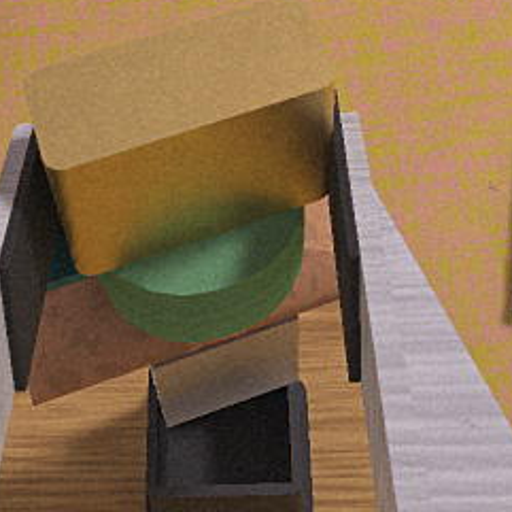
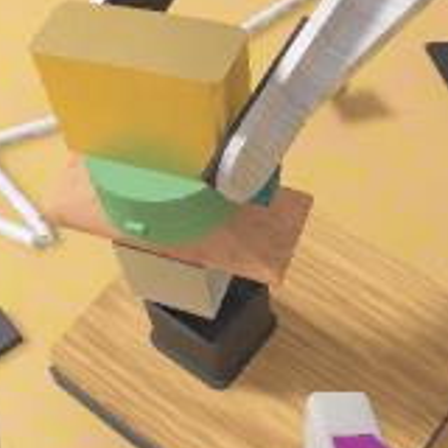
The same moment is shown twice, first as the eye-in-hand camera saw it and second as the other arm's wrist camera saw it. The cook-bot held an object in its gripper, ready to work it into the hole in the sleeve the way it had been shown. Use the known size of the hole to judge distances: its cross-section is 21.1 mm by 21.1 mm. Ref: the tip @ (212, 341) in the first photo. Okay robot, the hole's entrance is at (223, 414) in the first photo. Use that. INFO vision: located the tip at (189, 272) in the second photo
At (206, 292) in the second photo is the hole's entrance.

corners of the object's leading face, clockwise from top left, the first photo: (133, 304), (250, 264), (294, 381), (170, 425)
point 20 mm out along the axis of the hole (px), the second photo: (197, 252)
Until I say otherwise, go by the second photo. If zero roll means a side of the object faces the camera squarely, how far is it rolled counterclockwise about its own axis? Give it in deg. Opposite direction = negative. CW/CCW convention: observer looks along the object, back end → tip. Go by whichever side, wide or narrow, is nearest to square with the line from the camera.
-33
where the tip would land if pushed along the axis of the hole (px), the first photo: (217, 385)
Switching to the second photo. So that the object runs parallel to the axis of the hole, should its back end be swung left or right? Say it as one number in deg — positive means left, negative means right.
0
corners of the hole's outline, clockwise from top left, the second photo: (200, 244), (263, 284), (212, 344), (149, 300)
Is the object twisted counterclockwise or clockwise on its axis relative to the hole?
counterclockwise
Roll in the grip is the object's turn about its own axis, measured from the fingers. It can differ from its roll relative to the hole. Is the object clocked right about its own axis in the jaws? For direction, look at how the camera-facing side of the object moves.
yes
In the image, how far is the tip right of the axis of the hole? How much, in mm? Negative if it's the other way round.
-3.0
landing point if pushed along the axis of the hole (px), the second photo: (197, 307)
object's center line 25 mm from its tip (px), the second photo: (175, 212)
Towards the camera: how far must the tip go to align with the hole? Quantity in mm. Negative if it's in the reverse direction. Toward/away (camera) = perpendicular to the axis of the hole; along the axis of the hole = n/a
-3.6
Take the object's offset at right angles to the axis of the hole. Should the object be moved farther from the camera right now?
Yes
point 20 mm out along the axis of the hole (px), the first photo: (217, 367)
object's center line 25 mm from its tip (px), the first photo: (203, 270)
